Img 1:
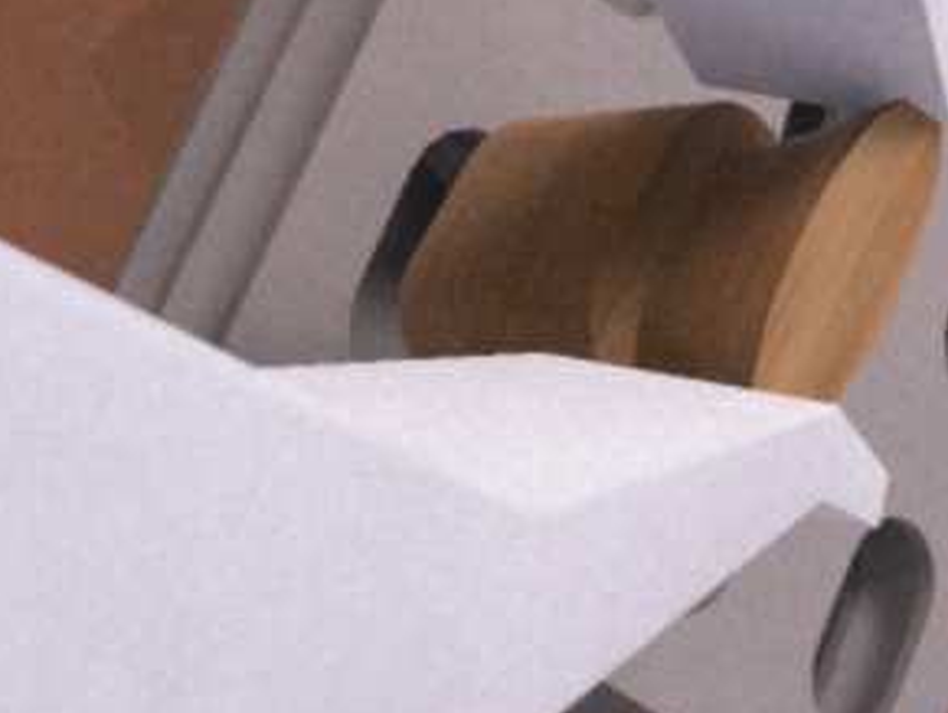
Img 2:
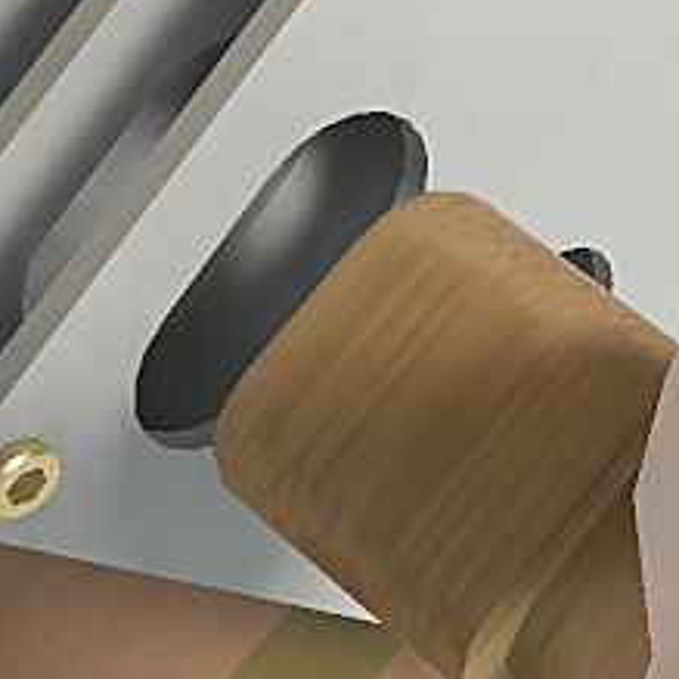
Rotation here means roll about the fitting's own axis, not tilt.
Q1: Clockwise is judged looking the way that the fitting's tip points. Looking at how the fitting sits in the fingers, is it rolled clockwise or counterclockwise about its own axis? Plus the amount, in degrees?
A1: clockwise, 21°
